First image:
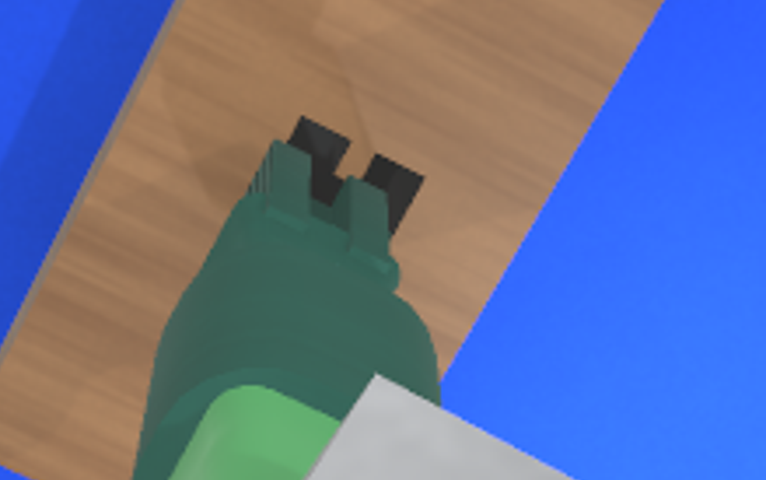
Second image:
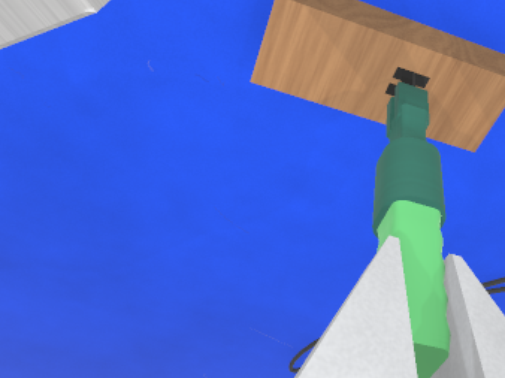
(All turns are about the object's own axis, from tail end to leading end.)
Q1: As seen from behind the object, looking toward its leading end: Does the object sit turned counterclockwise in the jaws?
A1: Yes
